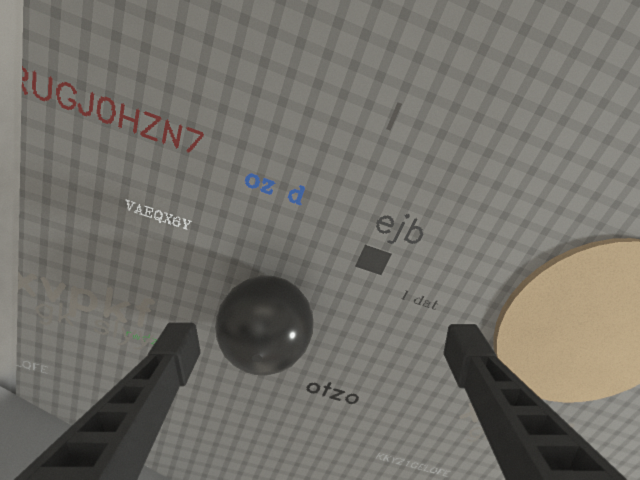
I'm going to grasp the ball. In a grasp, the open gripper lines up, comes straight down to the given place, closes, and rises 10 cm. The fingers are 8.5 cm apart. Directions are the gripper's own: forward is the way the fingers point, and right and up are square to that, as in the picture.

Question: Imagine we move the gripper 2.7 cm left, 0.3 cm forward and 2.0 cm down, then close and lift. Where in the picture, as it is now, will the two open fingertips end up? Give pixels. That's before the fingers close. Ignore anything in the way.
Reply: (138, 373) and (363, 375)

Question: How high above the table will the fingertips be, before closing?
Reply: 5.1 cm

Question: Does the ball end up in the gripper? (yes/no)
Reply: no
